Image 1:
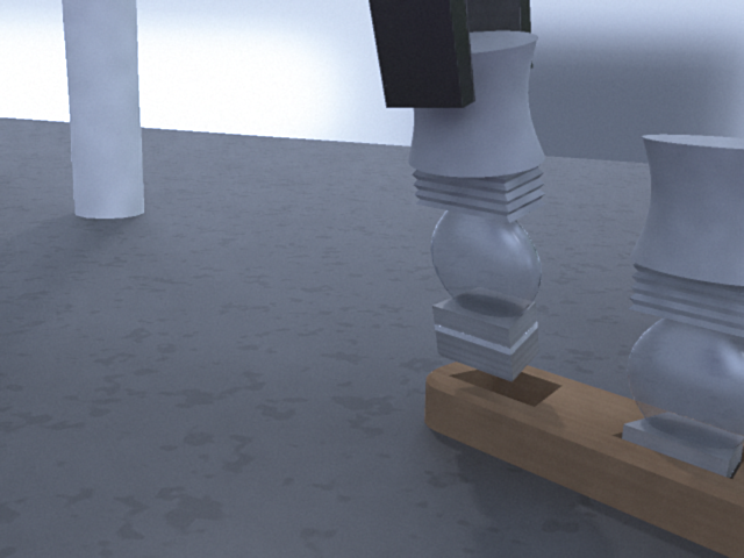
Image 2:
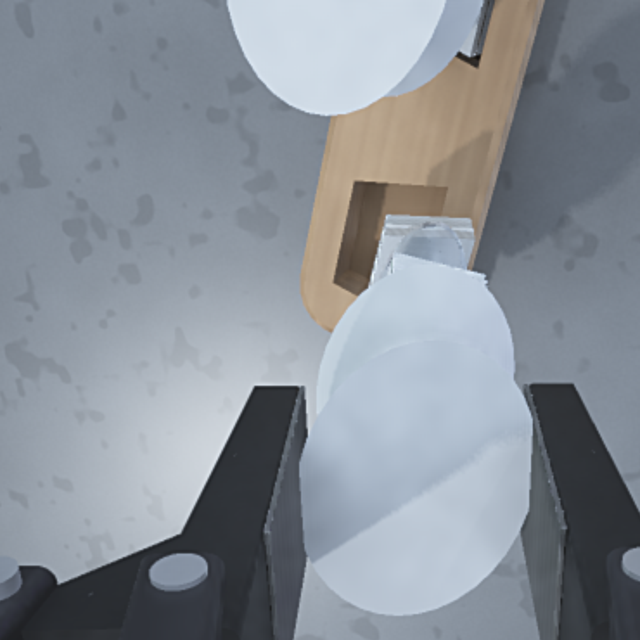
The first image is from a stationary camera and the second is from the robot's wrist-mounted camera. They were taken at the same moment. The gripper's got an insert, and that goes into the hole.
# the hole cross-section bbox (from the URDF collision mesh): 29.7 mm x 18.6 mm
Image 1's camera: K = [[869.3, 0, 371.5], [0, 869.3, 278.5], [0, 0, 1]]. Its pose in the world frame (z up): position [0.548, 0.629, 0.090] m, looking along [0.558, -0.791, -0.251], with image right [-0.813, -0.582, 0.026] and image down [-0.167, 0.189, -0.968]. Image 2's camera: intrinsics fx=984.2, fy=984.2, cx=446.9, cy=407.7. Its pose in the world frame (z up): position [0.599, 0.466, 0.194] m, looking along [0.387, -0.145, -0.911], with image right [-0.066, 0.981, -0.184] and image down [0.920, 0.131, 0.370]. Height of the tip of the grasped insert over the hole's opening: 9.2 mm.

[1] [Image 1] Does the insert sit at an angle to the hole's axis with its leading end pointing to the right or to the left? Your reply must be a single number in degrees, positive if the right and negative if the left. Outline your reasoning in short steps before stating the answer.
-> Leading end at (492, 357)
50 mm back along its center line: (476, 180)
If it were straight, that would be at (504, 171)
The difference has a component of 27.0 px to the left
At about 4.01 px/mm, that's 27.0 / 4.01 = 6.7 mm
Its back end leans asin(6.7 / 50) = 8° that way, so its leading end points to the right
Final answer: 8
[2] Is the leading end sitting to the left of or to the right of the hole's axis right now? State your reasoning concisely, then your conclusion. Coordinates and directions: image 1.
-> Leading end at (492, 357), hole at (510, 382)
Gap along the axis ≈ 9.2 mm
Pushed straight in, it lands at (490, 388)
Its miss has a component of 19.1 px to the left
Scale that way ≈ 3.68 px/mm
Offset = 19.1 / 3.68 = 5.2 mm
Final answer: left
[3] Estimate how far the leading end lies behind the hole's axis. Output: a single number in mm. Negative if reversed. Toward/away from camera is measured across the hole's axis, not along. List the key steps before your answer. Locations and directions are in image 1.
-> Image 1: leading end at (492, 357), hole at (510, 382)
Image 2: leading end at (413, 270), hole at (386, 245)
Let g be the gap along the axis, d the offset away from image 1's camera, and s the offset to the right in image 1
s ≈ -5.2 mm
In image 1 it looks 6.4 mm out along the axis: 0.93 g + 0.35 d = 6.4
In image 2 it looks -0.7 mm out along the axis: 0.32 g + 0.89 d - 0.33 s = -0.7
Solving: g = 9.1 mm, d = -6.0 mm
Final answer: -6.0
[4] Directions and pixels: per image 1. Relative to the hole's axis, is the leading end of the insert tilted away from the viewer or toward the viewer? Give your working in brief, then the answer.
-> If it were straight, the insert would be seen about 71° from end-on
It's seen about 61° from end-on
Its back end leans 71 - 61 = 10° toward the viewer, so its leading end points away from the viewer
Final answer: away
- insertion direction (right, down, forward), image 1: [-0.03, 0.97, 0.25]
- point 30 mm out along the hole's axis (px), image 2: (345, 283)
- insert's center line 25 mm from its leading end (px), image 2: (414, 315)
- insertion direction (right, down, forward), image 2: [0.18, -0.37, 0.91]
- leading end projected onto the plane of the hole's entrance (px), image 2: (423, 259)
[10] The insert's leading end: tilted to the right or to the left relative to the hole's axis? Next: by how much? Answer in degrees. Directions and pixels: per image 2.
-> 12° left
